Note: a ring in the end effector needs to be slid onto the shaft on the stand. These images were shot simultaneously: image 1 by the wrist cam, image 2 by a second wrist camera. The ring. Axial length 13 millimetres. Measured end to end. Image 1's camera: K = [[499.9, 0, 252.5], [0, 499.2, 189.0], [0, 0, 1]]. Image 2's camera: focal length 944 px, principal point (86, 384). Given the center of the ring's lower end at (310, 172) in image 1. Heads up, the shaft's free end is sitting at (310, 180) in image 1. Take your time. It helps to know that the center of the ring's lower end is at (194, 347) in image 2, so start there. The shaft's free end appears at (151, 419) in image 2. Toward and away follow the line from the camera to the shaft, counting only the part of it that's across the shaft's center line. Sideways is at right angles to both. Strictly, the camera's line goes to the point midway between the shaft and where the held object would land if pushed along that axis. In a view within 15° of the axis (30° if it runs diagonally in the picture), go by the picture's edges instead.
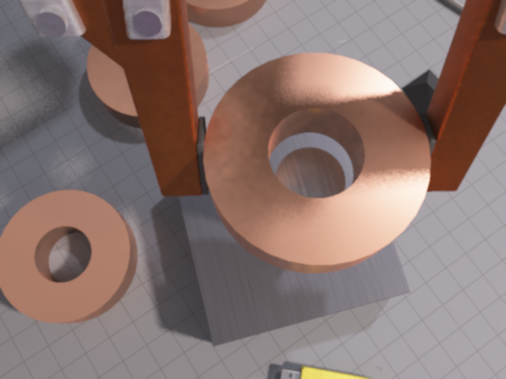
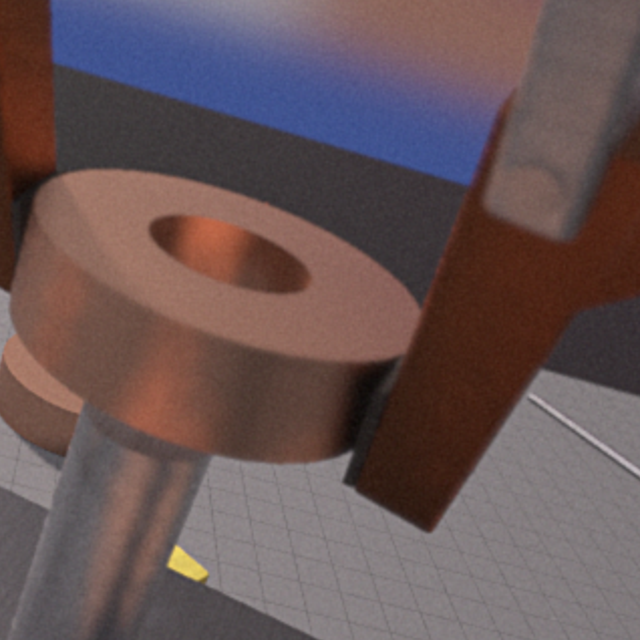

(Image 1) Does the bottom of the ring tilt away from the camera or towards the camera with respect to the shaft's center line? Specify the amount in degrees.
towards, 0.9°
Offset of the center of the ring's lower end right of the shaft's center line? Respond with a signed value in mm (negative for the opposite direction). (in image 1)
-0.8
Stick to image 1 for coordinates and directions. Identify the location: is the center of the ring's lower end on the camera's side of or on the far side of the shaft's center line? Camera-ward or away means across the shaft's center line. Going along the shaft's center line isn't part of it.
camera's side
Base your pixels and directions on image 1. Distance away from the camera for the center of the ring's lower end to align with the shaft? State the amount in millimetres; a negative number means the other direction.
1.9
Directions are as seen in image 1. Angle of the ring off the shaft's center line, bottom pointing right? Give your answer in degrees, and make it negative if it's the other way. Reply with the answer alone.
1.2
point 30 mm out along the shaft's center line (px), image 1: (328, 137)
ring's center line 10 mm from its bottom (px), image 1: (314, 157)
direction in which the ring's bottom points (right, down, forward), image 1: [0.01, 0.29, 0.96]
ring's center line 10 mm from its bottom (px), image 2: (221, 276)
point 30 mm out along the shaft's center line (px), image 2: (229, 204)
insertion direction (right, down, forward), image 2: [-0.27, 0.84, 0.47]
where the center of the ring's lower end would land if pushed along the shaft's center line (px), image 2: (166, 422)
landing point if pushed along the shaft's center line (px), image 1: (304, 185)
